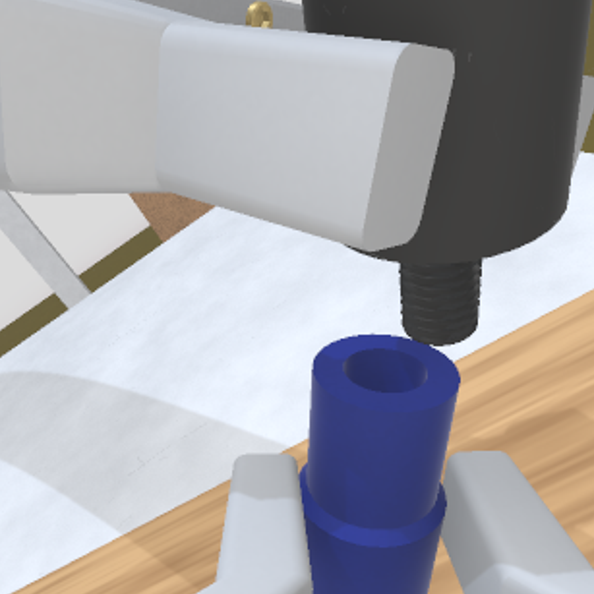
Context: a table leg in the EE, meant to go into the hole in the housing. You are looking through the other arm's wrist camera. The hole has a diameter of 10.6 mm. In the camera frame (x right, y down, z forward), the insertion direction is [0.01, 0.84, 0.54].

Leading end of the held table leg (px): (439, 324)
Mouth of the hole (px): (385, 369)
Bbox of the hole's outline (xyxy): [343, 348, 427, 393]
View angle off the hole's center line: 58.4°
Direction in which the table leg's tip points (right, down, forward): [0.19, 0.73, 0.65]
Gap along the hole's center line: 3 mm
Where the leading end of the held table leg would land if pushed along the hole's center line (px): (436, 345)
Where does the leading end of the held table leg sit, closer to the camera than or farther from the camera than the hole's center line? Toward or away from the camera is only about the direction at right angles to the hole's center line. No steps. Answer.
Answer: Farther
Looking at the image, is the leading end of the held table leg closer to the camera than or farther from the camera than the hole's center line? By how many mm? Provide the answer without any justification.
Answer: 8 mm farther
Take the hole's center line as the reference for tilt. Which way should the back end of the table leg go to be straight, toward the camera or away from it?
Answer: Away from the camera, by 11.3°.
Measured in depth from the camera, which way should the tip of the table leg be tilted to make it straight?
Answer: Toward the camera
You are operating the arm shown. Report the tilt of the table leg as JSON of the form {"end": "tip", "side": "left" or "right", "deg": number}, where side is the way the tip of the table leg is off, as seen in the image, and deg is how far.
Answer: {"end": "tip", "side": "right", "deg": 7.6}
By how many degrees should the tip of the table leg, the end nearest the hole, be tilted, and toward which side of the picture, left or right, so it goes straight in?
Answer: 7.6° to the left
